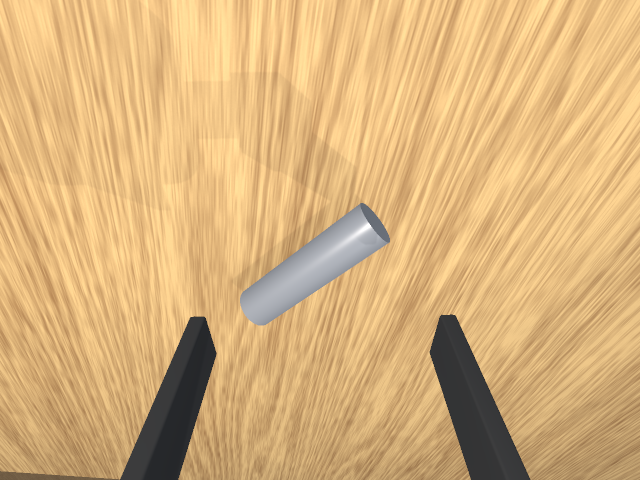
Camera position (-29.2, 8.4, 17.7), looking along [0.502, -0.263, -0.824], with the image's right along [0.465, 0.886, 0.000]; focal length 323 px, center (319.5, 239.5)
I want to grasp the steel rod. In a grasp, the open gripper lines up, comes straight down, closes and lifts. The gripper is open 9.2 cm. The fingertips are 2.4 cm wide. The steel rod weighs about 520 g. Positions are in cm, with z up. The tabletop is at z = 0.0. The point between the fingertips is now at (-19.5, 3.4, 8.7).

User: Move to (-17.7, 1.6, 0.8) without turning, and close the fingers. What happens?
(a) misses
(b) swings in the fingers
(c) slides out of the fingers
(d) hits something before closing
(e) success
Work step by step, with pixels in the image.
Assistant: Open fingertips: (241, 261) and (380, 260)
Their height above the table: 0.8 cm
Way in: clear.
The fingers overlap it by 2.1 cm from their tips.
Width at the pads: 6.2 cm
Once gripped, the pads press on it head-on.
Weight: about 520 g
Center of mass: (310, 268), 0.2 cm horizontally from the middle of where it's gripped
The pads can hold that.
Answer: e

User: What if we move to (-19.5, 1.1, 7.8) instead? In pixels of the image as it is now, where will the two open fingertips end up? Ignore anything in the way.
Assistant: (177, 332) and (377, 331)

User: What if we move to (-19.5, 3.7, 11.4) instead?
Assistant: (198, 392) and (462, 390)

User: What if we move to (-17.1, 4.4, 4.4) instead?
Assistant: (275, 290) and (440, 289)

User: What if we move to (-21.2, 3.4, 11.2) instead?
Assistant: (160, 363) and (439, 361)
